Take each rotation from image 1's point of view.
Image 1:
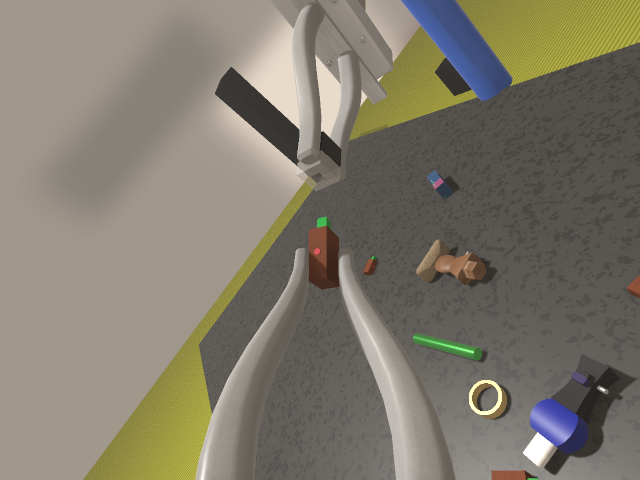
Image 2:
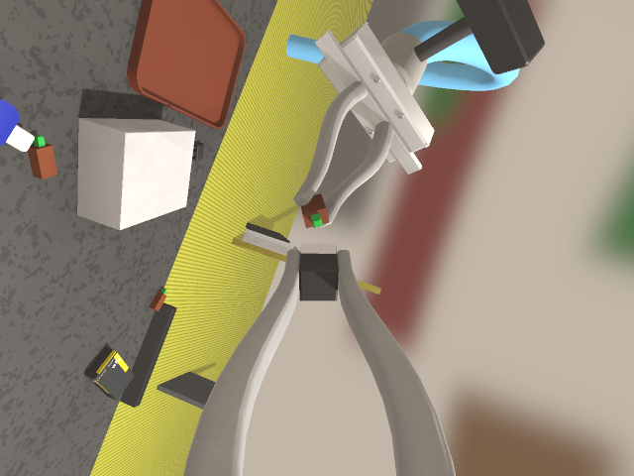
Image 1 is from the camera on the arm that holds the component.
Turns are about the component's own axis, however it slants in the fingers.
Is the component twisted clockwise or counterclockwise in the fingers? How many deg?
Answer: Counterclockwise, 26.1 deg
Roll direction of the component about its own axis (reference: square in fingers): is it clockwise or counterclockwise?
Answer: Counterclockwise
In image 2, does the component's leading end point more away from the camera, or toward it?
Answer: Toward
